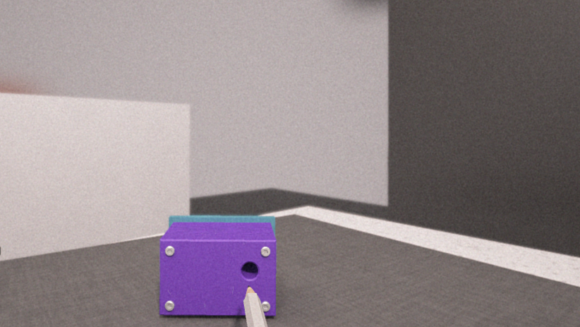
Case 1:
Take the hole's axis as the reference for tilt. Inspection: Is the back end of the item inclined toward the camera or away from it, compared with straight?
The back end is inclined 2° toward the camera.
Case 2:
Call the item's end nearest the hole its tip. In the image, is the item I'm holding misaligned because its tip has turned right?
No
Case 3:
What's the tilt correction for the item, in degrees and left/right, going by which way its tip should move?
4° right
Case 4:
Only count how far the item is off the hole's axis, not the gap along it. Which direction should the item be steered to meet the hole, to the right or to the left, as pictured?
It should be steered to the right.
